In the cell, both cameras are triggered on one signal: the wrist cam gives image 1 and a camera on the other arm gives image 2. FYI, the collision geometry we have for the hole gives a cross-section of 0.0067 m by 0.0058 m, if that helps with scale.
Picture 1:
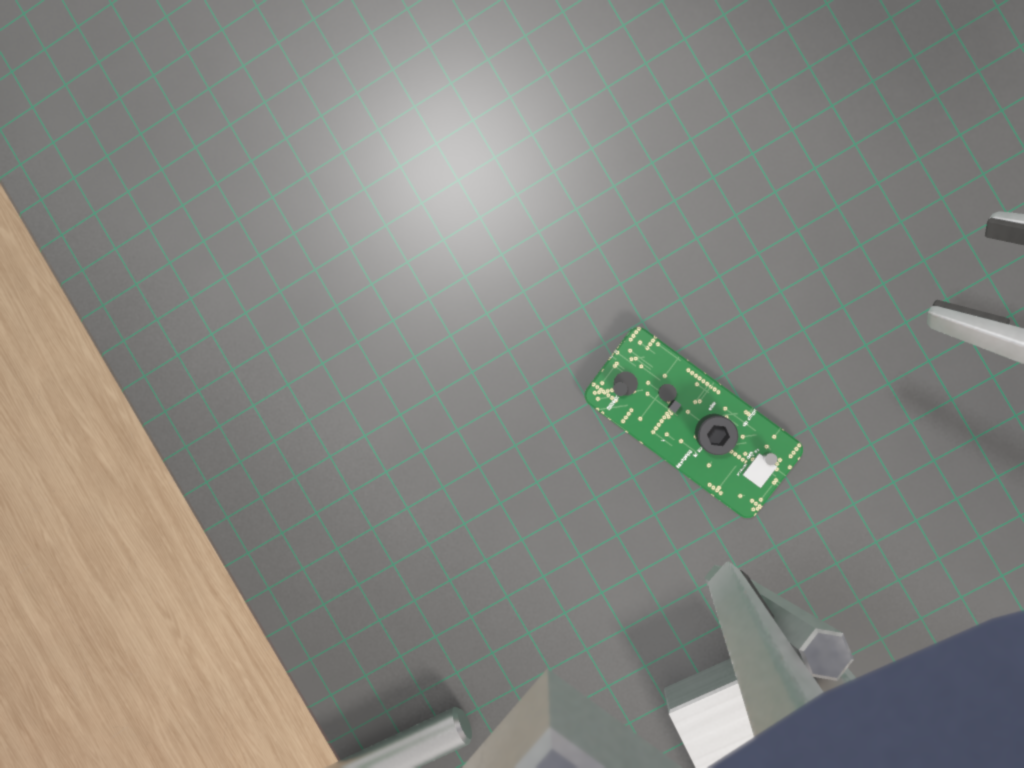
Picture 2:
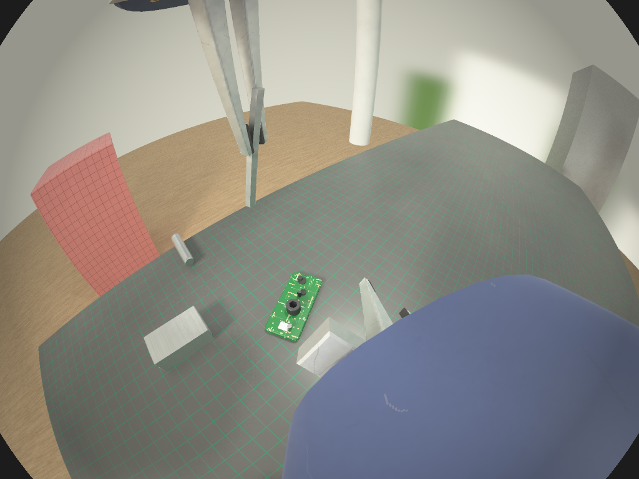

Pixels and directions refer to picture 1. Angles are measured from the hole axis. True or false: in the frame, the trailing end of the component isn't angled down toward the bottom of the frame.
True
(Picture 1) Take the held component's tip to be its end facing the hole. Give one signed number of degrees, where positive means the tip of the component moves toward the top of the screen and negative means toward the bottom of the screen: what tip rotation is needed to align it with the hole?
8
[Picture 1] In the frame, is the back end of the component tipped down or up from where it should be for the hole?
up
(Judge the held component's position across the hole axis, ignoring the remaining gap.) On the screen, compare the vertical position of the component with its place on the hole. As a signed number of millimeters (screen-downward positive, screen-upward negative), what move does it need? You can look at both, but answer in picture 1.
-17.3 mm
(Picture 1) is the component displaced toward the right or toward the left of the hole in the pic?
toward the left
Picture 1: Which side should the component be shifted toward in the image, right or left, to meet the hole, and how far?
Right, 12.8 mm
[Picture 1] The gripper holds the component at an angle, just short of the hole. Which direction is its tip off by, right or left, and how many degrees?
Left, 2 degrees
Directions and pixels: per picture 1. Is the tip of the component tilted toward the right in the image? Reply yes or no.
no
